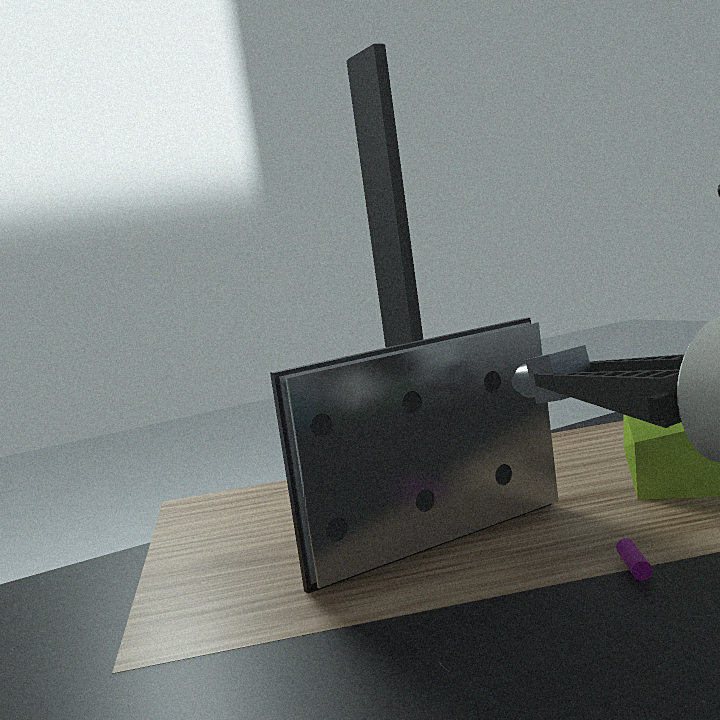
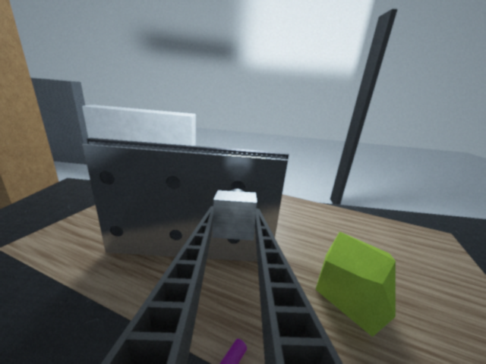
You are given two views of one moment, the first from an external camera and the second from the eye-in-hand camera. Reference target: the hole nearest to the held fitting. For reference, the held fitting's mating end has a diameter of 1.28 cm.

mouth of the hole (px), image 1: [492, 381]
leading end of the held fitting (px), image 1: [519, 382]
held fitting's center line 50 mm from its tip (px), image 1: [568, 373]
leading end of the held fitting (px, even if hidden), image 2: [237, 198]
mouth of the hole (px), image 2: [237, 187]
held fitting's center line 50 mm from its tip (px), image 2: [234, 217]
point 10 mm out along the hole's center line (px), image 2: [237, 191]
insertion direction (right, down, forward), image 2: [0.00, -0.40, 0.92]
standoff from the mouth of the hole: 28.0 mm
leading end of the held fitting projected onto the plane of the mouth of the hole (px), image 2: [237, 185]
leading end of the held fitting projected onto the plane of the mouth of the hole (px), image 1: [492, 379]

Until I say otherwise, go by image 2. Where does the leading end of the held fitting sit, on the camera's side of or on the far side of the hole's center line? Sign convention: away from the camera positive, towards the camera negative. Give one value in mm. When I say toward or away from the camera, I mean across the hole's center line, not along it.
-1.7

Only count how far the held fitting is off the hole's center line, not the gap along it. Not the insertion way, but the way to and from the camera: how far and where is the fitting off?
1.7 mm too close to the camera

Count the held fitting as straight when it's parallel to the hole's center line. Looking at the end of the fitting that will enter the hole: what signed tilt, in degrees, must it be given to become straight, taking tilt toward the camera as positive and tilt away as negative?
11°

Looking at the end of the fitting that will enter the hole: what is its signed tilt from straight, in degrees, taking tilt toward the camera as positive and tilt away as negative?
-11°

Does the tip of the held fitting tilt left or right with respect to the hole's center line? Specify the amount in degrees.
right, 2 degrees

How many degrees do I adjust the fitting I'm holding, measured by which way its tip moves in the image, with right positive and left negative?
-2°
